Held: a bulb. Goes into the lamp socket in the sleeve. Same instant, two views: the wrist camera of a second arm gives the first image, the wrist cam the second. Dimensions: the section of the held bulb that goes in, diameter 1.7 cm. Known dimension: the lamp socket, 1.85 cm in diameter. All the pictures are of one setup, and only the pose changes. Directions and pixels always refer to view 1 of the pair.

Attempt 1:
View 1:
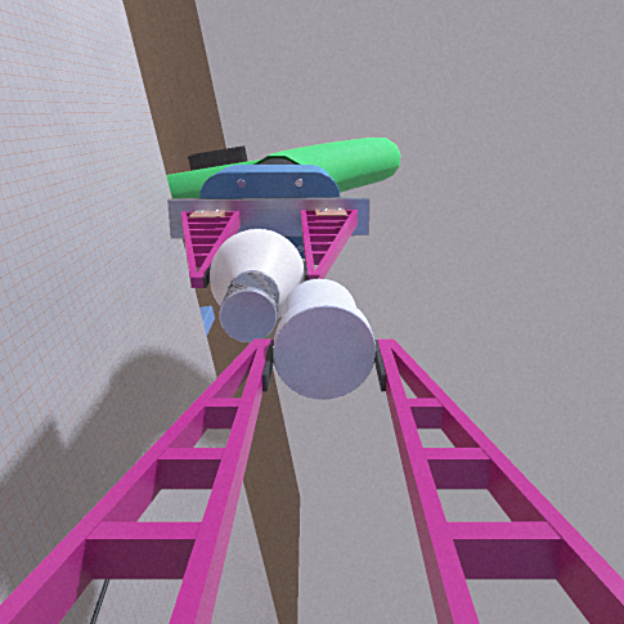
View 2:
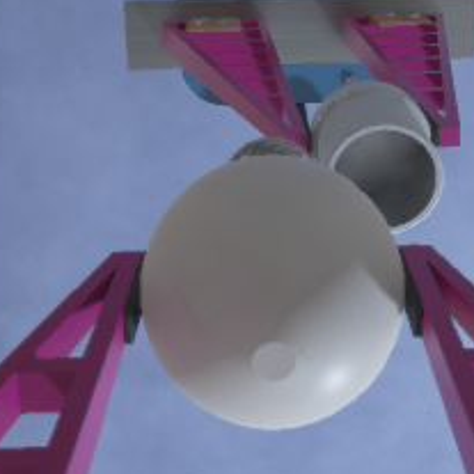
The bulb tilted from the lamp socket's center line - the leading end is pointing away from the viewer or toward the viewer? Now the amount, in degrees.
0°
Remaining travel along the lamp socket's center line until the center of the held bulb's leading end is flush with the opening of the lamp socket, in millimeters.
1 mm

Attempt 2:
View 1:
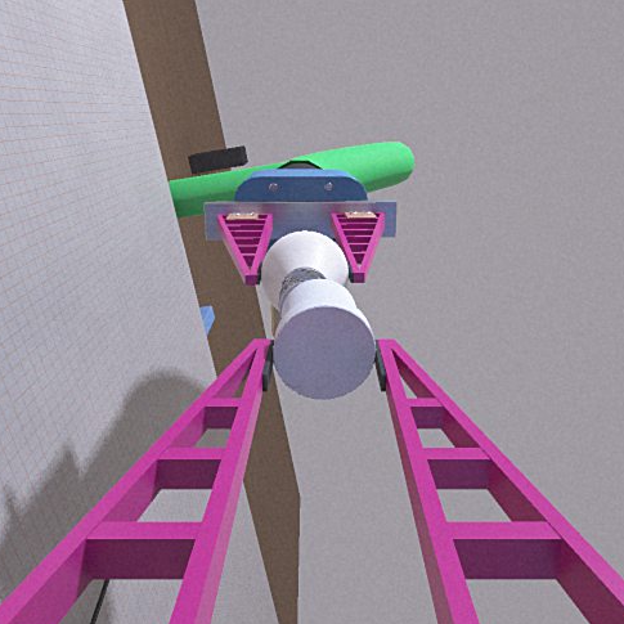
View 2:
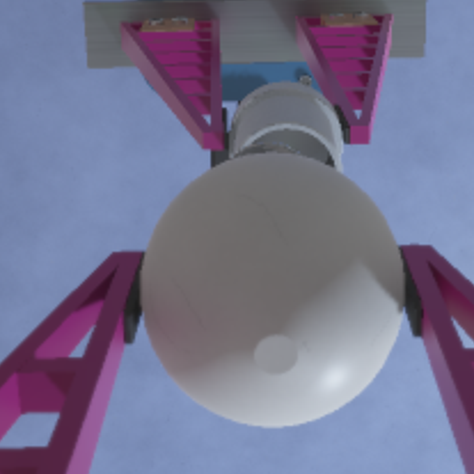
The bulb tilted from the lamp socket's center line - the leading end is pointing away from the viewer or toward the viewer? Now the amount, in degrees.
toward, 2°
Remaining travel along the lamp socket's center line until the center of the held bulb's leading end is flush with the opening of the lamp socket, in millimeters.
11 mm

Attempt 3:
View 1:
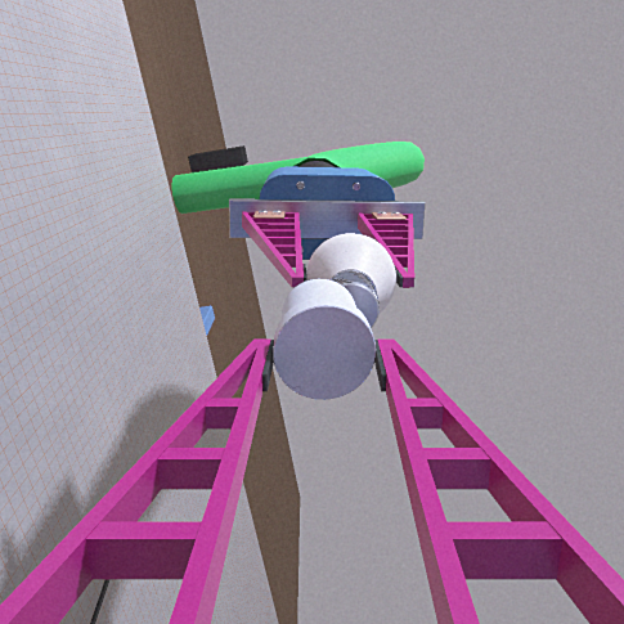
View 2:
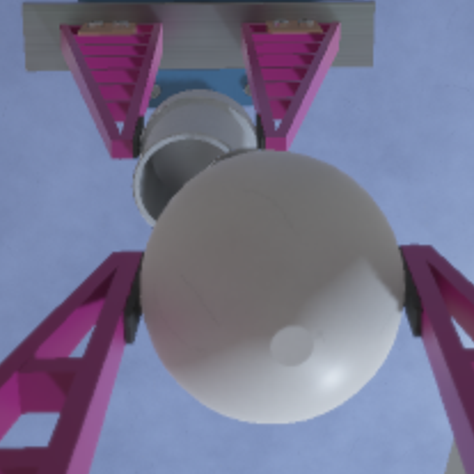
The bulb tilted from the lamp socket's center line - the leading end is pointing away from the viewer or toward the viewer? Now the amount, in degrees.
toward, 5°
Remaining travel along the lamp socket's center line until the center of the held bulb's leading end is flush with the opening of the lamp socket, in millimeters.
5 mm

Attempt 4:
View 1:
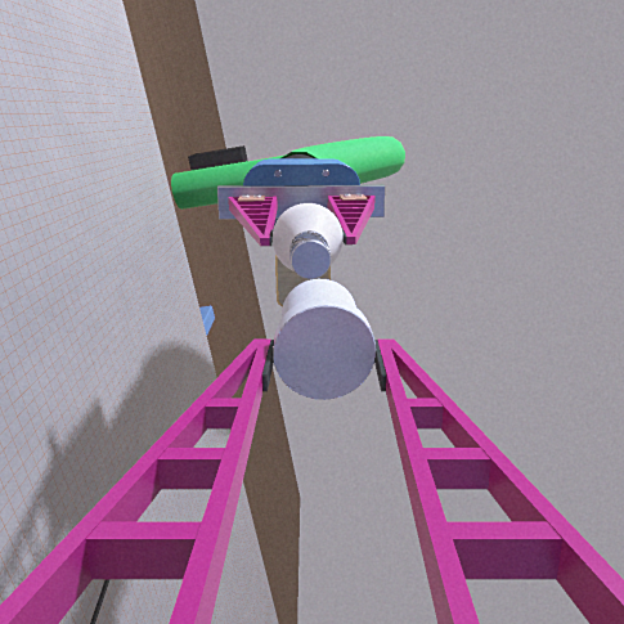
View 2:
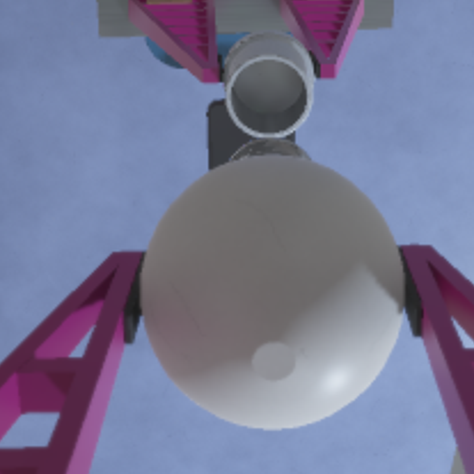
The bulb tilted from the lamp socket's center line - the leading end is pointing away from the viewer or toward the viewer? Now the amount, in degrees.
0°
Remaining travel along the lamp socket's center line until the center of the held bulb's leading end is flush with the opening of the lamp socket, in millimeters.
55 mm

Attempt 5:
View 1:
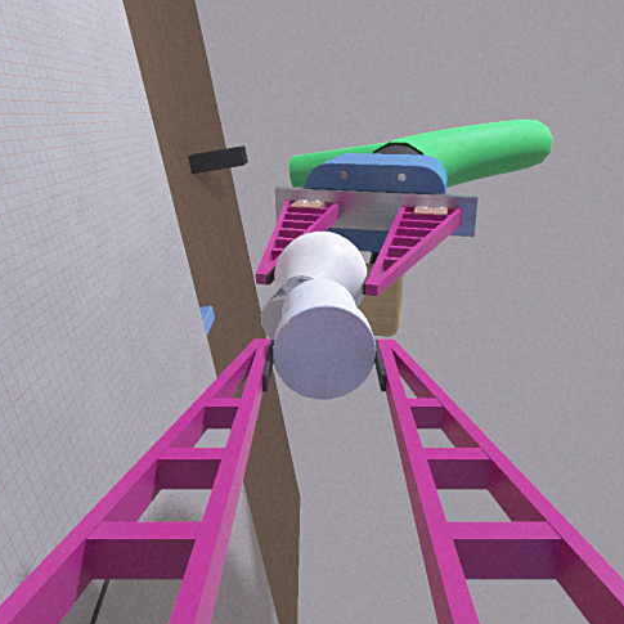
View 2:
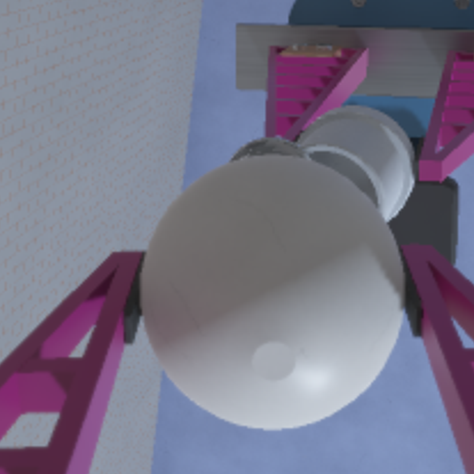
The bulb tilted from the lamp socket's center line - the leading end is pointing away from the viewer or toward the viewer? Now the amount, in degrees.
away, 2°
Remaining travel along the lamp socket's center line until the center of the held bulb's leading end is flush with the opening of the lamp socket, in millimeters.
3 mm

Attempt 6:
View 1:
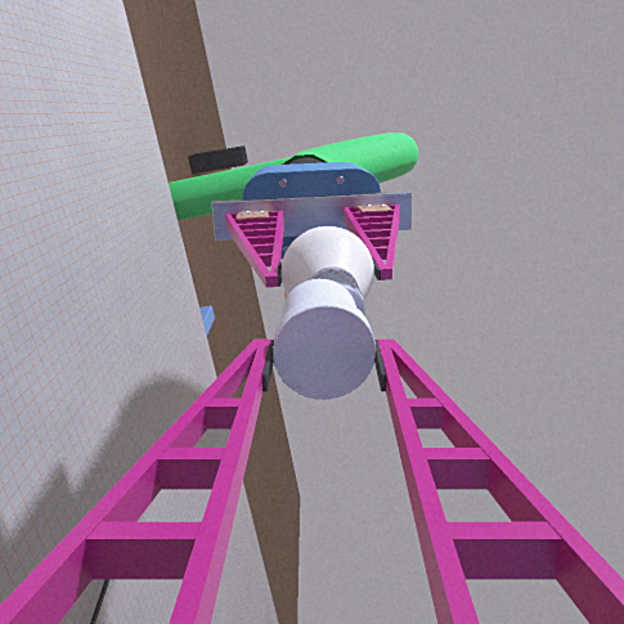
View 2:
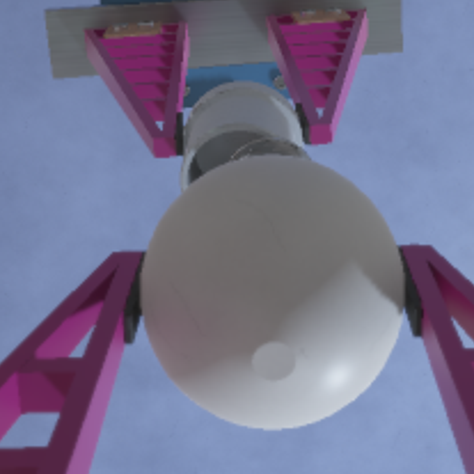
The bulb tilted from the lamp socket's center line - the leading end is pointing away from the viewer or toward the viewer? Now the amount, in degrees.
0°
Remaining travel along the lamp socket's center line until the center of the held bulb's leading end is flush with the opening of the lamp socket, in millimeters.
1 mm
